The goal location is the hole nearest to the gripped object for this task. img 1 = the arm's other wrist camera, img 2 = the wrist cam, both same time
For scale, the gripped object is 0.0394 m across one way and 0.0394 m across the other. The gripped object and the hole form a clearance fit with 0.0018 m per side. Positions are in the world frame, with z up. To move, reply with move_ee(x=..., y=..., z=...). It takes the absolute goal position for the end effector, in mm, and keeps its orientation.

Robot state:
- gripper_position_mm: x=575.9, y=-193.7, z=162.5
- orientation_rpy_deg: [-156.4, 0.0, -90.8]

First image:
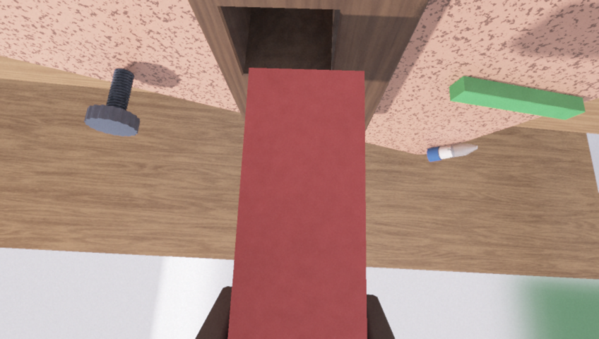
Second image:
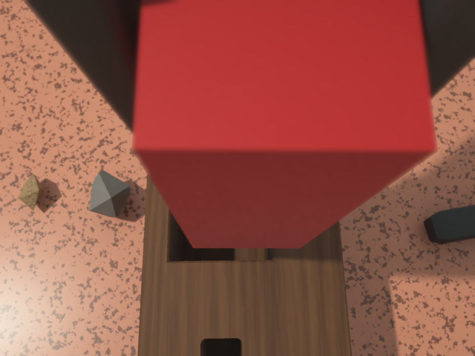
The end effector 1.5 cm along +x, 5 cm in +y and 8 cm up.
move_ee(x=590.9, y=-143.7, z=242.5)
